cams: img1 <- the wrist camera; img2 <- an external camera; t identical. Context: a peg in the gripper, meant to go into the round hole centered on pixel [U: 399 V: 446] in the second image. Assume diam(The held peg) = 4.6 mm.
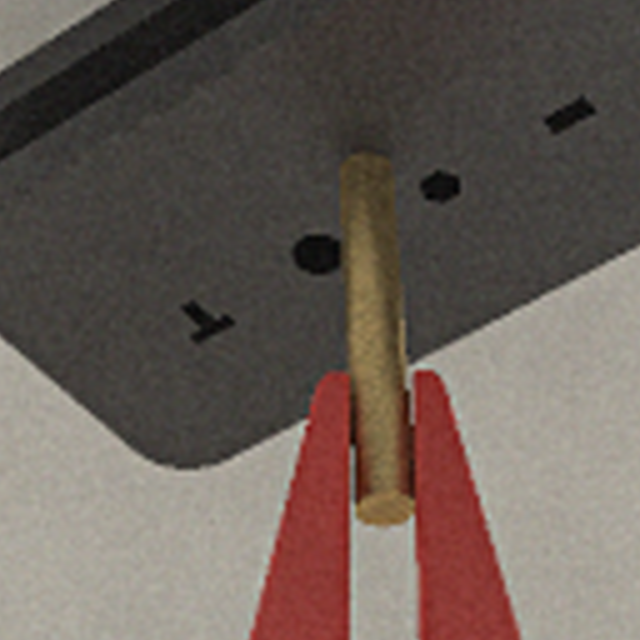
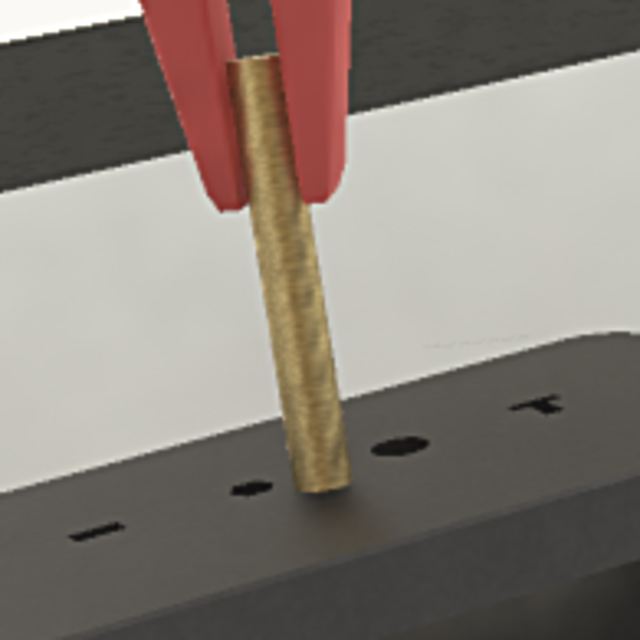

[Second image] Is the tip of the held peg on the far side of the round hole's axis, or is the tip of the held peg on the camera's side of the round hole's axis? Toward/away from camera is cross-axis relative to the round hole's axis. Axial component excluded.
Camera's side
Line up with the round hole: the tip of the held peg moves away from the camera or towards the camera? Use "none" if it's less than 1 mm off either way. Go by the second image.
Away
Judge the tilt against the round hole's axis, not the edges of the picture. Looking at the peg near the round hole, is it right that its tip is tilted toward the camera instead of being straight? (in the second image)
Yes
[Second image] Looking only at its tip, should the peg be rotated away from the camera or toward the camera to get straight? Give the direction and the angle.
Away from the camera, 9°
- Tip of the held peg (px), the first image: (365, 171)
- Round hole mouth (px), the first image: (318, 254)
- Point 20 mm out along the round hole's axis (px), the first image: (315, 424)
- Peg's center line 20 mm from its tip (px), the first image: (377, 364)
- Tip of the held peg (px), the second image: (324, 485)
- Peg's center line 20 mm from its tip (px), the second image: (282, 228)
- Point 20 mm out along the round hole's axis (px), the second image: (362, 202)
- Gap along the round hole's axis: 0.5 mm
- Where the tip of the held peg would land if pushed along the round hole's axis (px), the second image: (325, 492)
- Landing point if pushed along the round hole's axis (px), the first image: (365, 167)
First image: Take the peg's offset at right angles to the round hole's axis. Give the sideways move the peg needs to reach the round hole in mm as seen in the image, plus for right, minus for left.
-4.0 mm
